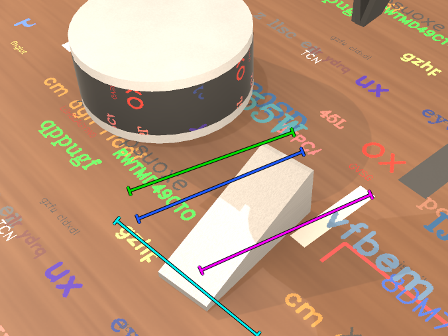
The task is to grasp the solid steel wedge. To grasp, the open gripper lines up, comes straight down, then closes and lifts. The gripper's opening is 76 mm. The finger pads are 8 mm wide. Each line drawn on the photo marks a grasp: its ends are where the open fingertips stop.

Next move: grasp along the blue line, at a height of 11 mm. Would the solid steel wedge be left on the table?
Yes.
